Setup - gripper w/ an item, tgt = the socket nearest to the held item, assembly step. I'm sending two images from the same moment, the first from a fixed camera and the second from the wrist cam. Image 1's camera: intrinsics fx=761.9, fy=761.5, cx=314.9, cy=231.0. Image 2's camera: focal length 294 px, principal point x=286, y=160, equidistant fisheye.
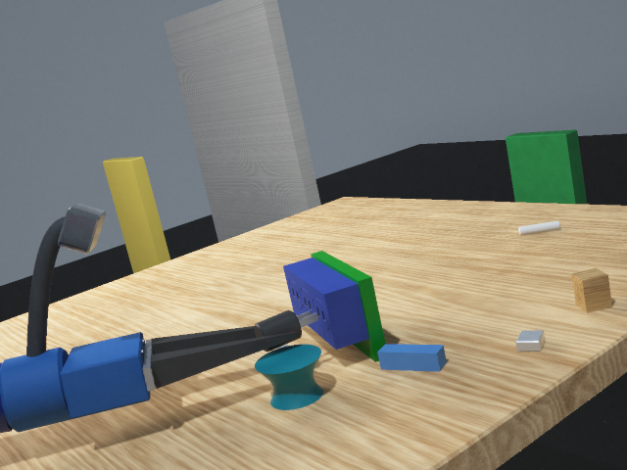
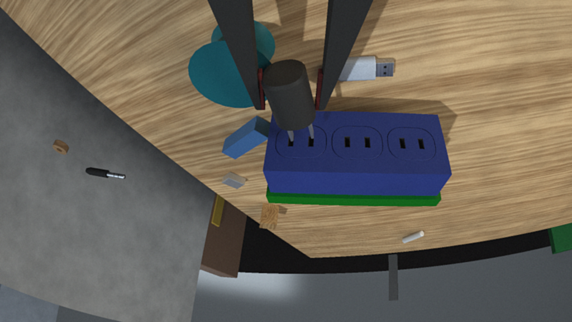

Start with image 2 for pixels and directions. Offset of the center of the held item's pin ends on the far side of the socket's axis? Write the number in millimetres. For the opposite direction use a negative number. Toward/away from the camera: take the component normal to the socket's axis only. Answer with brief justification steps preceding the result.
Image 2: tip at x=302, y=136, socket at x=300, y=141
Image 1: tip at x=314, y=315, socket at x=320, y=313
Let g be the gap along the axis, d the offset away from image 2's camera, and s the offset to the right in image 2
s ≈ 1.3 mm
In image 2 it looks 2.8 mm out along the axis: 0.59 g + 0.81 d = 2.8
In image 1 it looks 5.2 mm out along the axis: 0.97 g + 0.04 d + 0.24 s = 5.2
Solving: g = 5.0 mm, d = -0.2 mm
Answer: -0.2
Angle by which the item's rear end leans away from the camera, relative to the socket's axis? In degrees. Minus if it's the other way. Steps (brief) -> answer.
If it were straight, the item would be seen about 37° from end-on
It's seen about 42° from end-on
Its rear end leans 42 - 37 = 5° farther from the camera, so its tip points closer to the camera
Answer: 5
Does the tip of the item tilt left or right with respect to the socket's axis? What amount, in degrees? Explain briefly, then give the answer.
Tip at x=302, y=136
50 mm back along its center line: x=282, y=72
If it were straight, that would be at x=294, y=74
The difference has a component of 11.9 px left
At about 2.04 px/mm, that's 11.9 / 2.04 = 5.8 mm
Its rear end leans asin(5.8 / 50) = 7° that way, so its tip points right
Answer: right, 7°
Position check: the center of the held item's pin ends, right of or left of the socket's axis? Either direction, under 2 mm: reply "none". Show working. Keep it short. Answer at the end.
Tip at x=302, y=136, socket at x=300, y=141
Gap along the axis ≈ 5.0 mm
Pushed straight in, it lands at x=303, y=141
Its miss has a component of 2.0 px right
Scale that way ≈ 1.59 px/mm
Offset = 2.0 / 1.59 = 1.3 mm
Answer: none
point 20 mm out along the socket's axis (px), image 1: x=298, y=321
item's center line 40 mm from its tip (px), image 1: x=271, y=333
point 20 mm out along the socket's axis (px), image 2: x=298, y=120
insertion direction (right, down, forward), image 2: [0.12, 0.53, 0.84]
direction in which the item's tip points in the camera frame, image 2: [0.23, 0.57, 0.79]
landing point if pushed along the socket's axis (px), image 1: x=320, y=313
